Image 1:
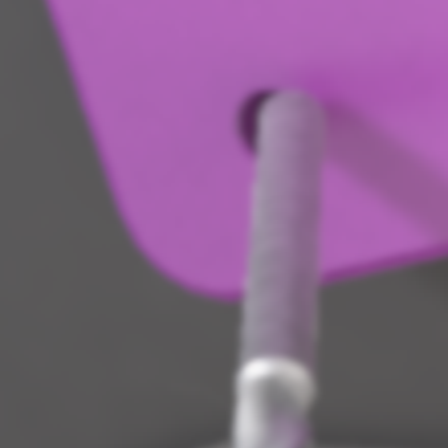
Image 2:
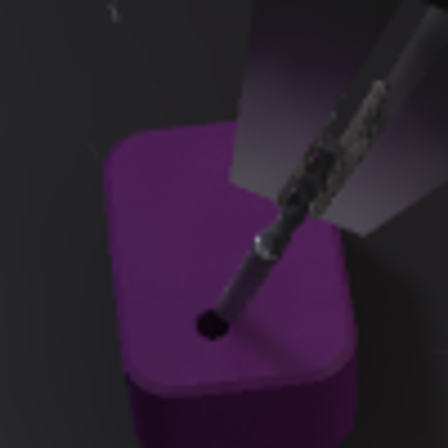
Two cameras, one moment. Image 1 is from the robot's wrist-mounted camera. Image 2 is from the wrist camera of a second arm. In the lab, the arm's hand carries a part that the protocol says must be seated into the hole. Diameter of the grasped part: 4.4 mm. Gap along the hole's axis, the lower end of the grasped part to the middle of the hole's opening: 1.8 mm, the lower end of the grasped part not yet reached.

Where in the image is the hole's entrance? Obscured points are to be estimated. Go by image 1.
x=271, y=128
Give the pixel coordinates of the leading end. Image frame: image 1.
x=293, y=115
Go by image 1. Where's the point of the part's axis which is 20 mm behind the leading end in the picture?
x=281, y=302
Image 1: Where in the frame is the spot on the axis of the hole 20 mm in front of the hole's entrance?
x=155, y=246
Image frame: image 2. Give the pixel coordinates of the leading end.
x=229, y=310
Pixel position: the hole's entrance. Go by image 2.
x=212, y=324
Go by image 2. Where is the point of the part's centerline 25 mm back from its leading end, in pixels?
x=265, y=252
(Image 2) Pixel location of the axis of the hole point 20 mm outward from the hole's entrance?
x=205, y=244
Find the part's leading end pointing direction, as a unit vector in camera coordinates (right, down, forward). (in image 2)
[-0.26, 0.16, 0.95]
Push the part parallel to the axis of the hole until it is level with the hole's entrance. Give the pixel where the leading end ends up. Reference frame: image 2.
x=230, y=316
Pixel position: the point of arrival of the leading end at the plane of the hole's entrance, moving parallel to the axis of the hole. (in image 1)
x=301, y=106
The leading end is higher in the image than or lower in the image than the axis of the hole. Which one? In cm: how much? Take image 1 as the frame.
0.19 cm higher
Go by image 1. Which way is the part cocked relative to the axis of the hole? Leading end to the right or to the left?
Left
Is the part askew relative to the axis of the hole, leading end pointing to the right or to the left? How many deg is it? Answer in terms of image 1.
18 degrees left
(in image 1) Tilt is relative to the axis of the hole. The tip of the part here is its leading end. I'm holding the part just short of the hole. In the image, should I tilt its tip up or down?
Down
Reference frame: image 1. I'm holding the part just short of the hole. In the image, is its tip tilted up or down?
Up
